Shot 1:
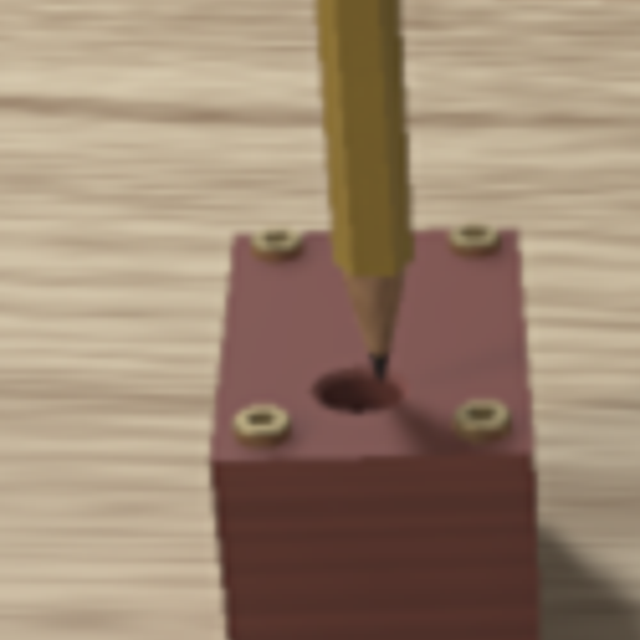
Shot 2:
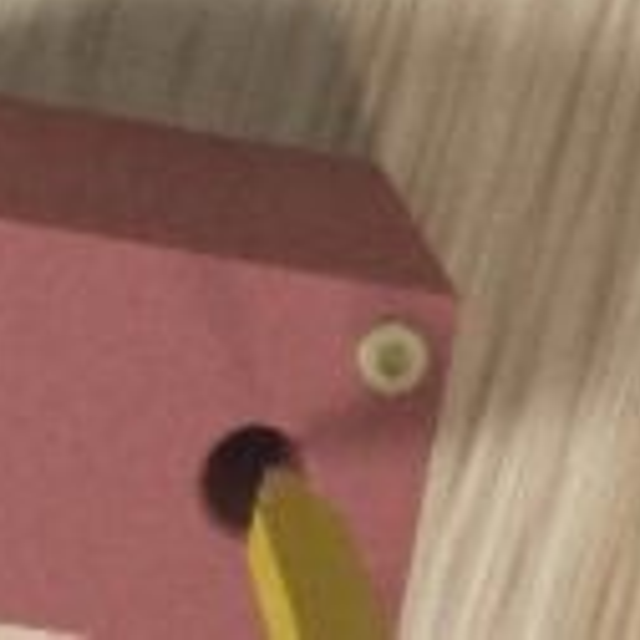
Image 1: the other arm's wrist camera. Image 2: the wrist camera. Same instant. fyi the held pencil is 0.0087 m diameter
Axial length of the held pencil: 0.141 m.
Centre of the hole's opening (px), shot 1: x=360, y=389
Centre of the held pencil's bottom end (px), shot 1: x=381, y=378
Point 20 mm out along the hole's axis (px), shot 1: x=349, y=221
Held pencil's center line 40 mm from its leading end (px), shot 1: x=359, y=25
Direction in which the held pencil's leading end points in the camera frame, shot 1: [-0.02, 0.80, 0.60]
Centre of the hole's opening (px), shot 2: x=257, y=481
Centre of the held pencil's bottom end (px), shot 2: x=272, y=464
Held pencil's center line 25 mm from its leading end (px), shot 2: x=317, y=597
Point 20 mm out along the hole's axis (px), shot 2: x=290, y=586
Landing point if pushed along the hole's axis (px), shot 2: x=269, y=456
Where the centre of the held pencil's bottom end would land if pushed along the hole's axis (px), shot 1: x=381, y=392
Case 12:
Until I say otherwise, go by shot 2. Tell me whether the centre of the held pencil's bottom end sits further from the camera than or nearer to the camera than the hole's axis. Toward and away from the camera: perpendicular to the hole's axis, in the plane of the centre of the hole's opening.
Nearer
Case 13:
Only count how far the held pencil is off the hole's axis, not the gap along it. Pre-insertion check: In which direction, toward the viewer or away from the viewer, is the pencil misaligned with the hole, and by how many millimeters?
Toward the viewer, 1.7 mm
